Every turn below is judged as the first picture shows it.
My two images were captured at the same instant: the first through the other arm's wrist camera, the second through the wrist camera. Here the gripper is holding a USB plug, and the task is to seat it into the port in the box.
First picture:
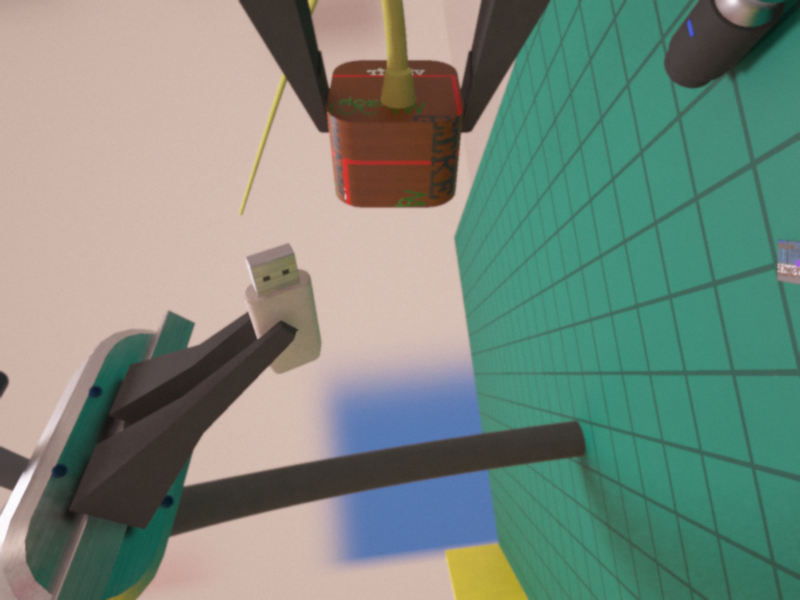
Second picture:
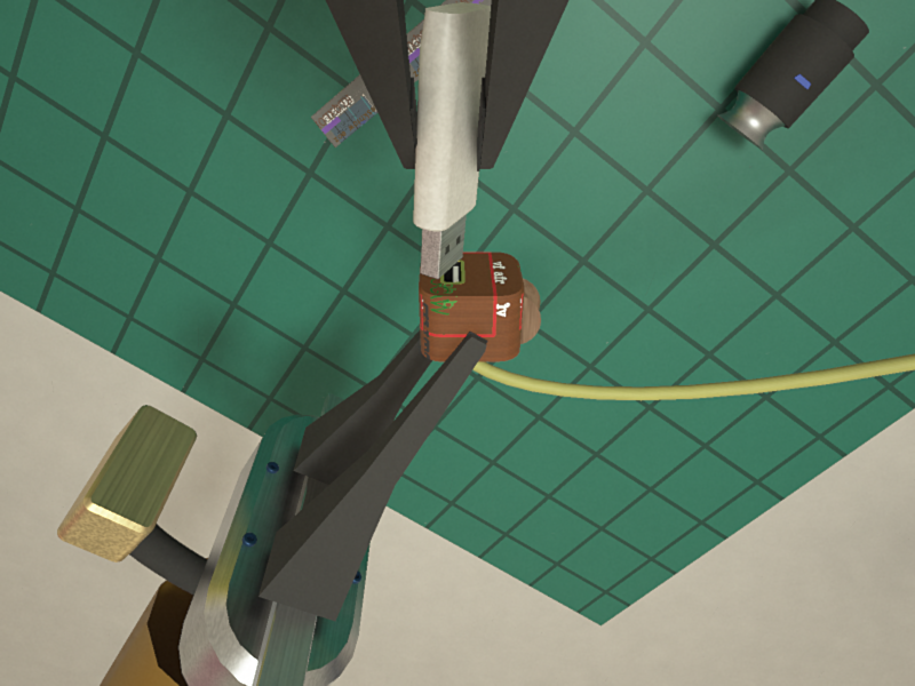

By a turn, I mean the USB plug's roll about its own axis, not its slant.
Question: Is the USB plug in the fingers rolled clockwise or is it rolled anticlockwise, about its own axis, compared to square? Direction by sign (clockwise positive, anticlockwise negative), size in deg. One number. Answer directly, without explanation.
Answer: -27

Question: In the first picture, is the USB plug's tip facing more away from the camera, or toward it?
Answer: toward

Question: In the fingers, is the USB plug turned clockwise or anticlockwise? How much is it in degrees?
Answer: anticlockwise, 27°
